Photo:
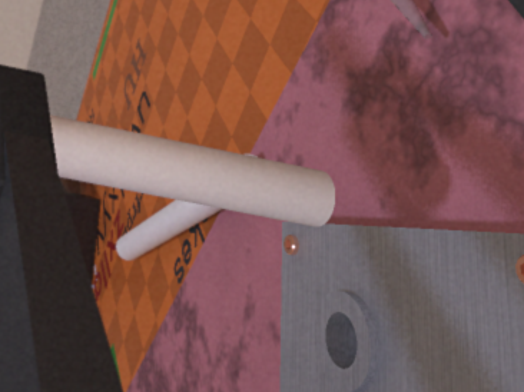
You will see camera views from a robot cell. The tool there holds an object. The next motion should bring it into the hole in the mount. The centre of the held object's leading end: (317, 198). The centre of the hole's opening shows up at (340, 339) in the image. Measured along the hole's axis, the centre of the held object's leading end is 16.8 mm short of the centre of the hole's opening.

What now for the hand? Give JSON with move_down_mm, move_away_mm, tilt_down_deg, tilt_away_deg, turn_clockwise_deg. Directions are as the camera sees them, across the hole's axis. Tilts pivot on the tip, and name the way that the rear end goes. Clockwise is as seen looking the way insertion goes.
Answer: {"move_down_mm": 26.5, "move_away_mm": 19.7, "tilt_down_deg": 3, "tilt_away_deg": 3, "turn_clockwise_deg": 0}
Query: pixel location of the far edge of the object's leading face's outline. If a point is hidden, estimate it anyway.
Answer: (300, 198)
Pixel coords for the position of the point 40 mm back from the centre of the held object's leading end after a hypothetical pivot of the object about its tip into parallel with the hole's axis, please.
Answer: (114, 171)
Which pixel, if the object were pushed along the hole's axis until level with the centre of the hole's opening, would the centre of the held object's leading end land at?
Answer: (399, 209)
